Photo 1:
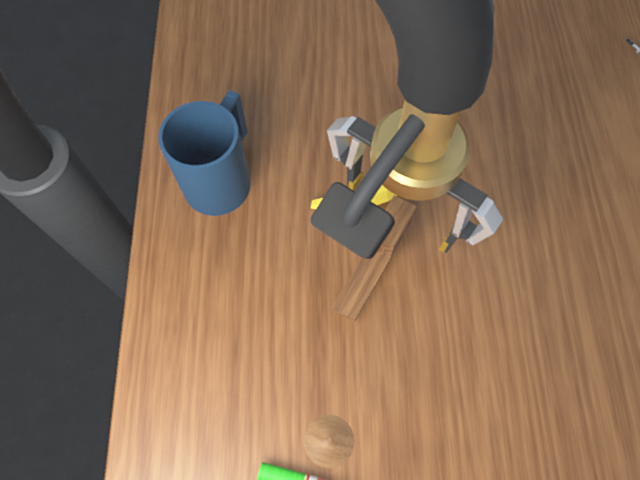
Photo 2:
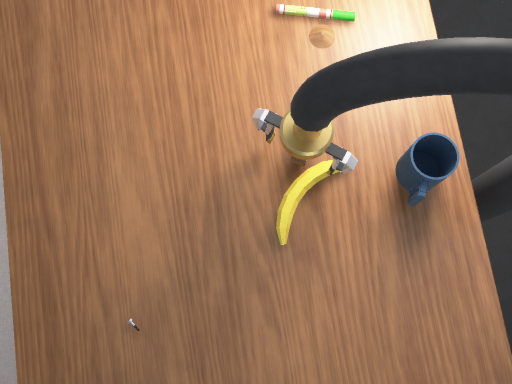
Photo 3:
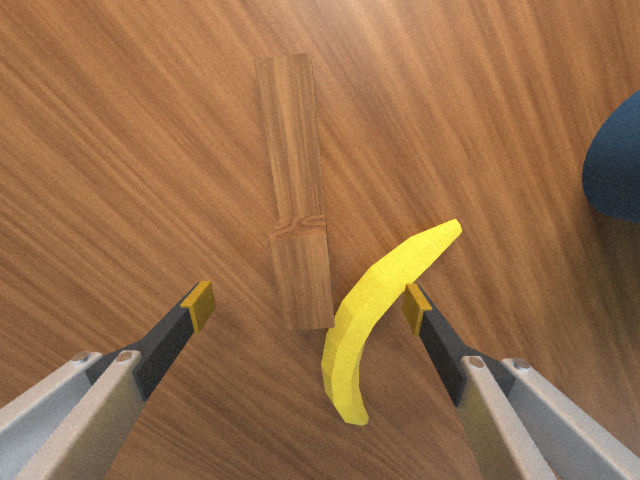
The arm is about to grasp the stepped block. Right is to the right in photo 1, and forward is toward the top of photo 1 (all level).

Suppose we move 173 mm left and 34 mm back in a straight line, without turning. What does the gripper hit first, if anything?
The stepped block
